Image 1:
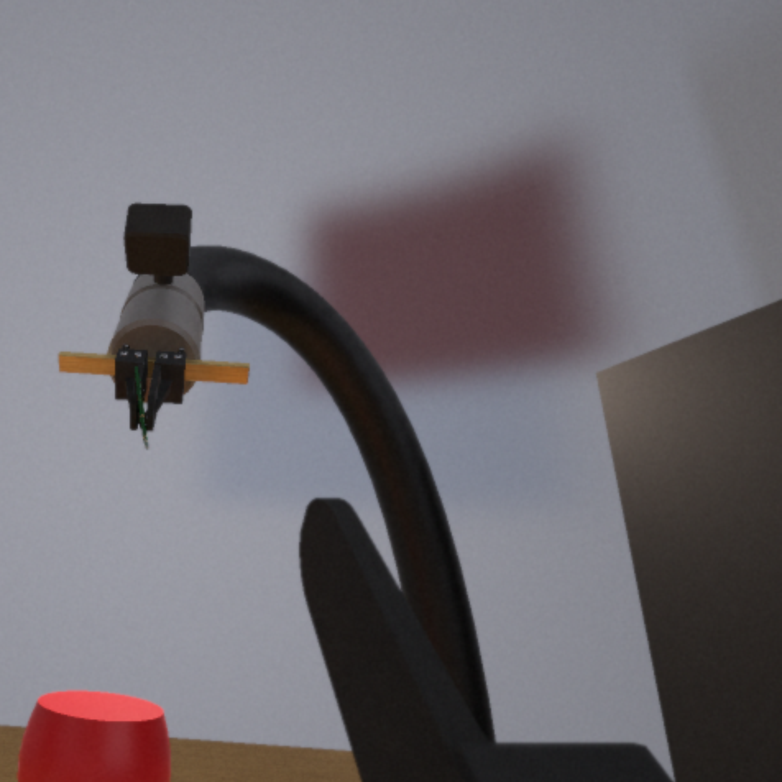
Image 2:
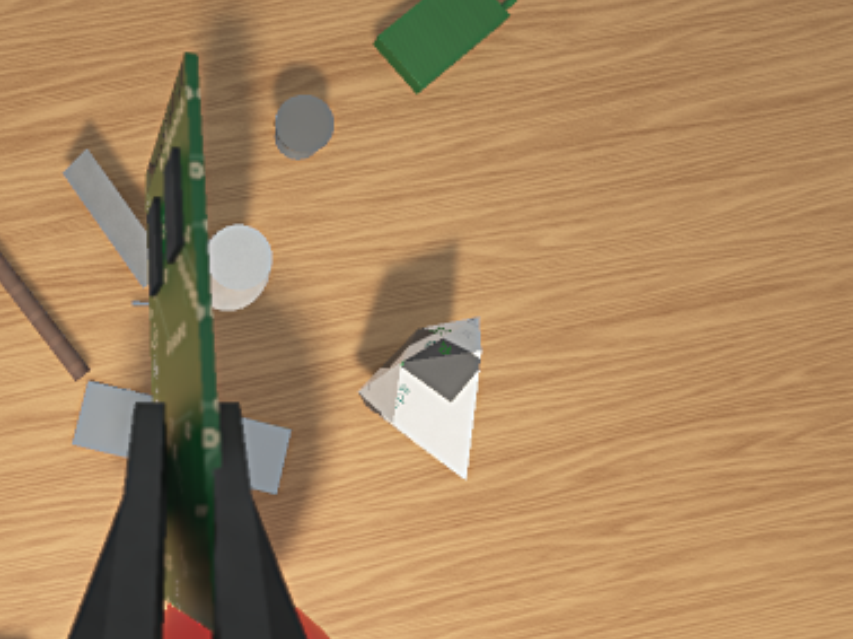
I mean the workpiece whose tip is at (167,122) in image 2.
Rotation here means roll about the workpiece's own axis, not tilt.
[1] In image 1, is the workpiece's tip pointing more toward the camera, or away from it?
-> toward
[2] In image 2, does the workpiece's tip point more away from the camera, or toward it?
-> away
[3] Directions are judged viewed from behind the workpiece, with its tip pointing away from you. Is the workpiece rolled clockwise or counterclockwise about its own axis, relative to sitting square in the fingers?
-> clockwise
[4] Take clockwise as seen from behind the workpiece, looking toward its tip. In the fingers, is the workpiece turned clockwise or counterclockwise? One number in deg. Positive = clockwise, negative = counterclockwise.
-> 12
